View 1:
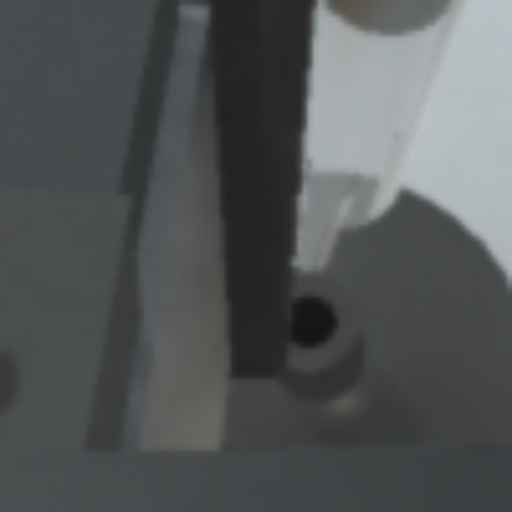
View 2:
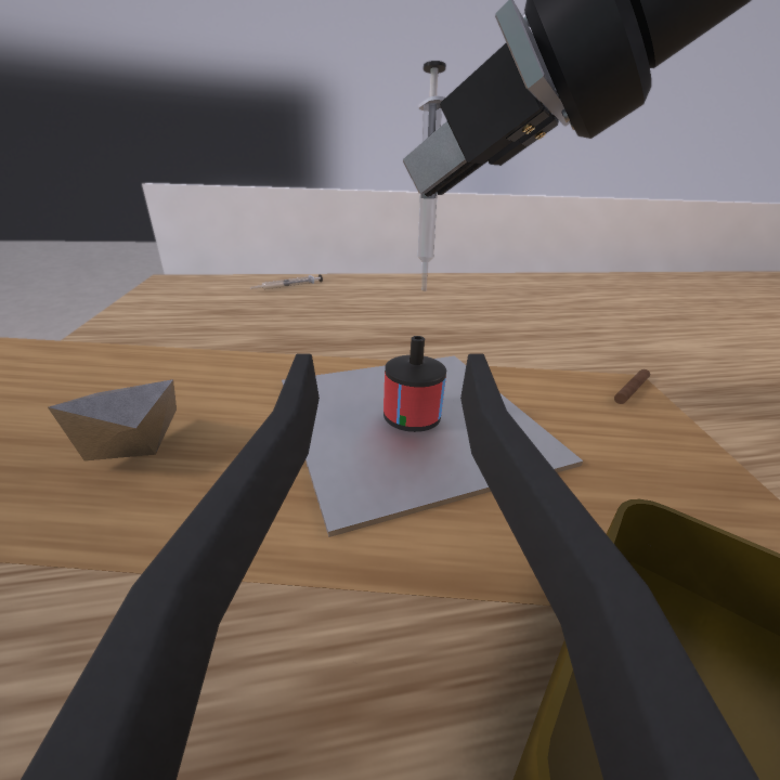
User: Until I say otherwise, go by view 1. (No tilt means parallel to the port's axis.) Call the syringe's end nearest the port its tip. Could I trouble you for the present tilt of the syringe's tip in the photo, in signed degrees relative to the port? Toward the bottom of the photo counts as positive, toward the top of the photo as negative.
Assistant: +5°
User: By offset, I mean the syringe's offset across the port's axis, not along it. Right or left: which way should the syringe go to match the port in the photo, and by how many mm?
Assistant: Left, 1.4 mm
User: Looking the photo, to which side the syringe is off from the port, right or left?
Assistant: Right
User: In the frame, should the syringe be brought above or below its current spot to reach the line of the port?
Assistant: Above
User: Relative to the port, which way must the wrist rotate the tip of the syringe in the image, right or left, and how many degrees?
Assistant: Right, 7 degrees
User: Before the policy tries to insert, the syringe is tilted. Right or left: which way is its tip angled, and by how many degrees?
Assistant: Left, 7 degrees
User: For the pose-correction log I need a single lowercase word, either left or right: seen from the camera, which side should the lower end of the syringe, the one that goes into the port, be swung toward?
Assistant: right
